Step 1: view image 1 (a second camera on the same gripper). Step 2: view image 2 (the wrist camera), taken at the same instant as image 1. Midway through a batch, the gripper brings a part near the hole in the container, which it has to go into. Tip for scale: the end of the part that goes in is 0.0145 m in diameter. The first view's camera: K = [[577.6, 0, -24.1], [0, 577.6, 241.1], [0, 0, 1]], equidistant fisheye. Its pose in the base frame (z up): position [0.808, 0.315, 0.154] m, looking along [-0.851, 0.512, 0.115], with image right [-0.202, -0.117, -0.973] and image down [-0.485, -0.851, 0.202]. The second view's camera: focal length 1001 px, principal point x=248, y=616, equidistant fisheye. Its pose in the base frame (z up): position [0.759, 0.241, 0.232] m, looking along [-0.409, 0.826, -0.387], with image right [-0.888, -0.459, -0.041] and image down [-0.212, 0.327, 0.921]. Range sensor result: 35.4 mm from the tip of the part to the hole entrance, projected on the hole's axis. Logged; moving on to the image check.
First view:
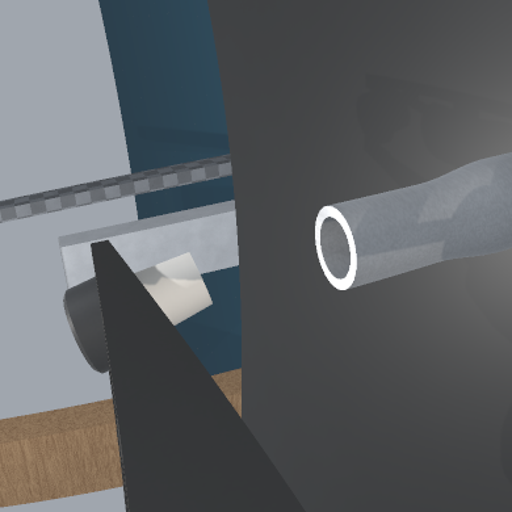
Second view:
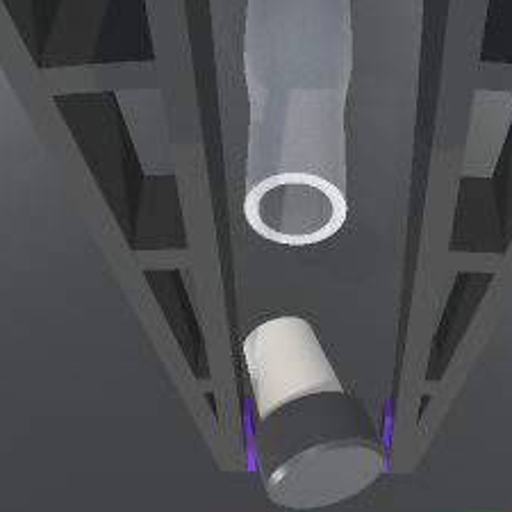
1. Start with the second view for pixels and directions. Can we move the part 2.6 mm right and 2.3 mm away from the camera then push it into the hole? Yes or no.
No. Swing the part's back end 18° left, pivoting on its tip. Then make that move, and guide it straight in.
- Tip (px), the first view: x=201, y=277
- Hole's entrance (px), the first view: x=334, y=248
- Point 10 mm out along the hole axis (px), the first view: x=298, y=257
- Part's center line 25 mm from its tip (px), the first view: x=97, y=326
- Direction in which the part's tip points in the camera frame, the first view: [0.85, -0.43, -0.29]
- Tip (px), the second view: x=277, y=339
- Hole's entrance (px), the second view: x=295, y=209
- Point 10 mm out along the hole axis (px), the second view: x=294, y=245
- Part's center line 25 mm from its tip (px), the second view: x=321, y=458
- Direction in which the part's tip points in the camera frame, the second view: [-0.27, -0.90, 0.35]
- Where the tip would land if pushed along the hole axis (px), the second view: x=282, y=200
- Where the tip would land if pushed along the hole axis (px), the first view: x=340, y=244

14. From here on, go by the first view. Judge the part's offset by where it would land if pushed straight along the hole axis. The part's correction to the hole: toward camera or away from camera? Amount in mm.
Away from camera, 3.5 mm.
